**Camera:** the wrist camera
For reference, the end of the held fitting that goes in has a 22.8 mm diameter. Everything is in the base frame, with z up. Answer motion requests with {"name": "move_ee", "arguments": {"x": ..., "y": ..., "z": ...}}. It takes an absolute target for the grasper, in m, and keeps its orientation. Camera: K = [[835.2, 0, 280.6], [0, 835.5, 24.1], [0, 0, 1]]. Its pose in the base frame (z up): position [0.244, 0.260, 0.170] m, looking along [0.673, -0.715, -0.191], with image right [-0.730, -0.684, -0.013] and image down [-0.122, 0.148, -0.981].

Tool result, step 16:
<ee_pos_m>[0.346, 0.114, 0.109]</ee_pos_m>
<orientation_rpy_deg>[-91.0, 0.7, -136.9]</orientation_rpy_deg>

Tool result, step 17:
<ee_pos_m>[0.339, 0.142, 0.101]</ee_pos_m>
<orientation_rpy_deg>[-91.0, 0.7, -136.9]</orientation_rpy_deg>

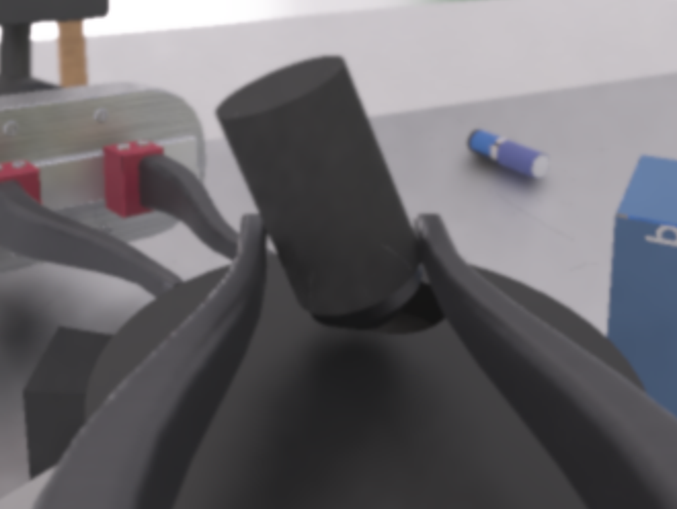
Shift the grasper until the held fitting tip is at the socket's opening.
{"name": "move_ee", "arguments": {"x": 0.343, "y": 0.131, "z": 0.097}}

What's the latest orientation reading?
[-91.0, 0.7, -136.9]

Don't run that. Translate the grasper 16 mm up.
{"name": "move_ee", "arguments": {"x": 0.339, "y": 0.142, "z": 0.117}}
